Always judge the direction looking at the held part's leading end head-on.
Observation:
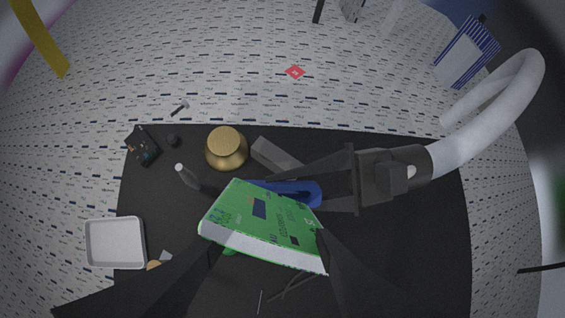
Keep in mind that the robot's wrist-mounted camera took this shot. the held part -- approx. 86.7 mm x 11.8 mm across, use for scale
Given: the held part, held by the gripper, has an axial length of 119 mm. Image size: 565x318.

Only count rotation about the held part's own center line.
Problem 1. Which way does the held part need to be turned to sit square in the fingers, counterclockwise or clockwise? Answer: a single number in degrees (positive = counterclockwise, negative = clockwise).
-22

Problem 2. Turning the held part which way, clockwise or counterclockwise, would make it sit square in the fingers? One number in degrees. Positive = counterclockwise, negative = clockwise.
-22
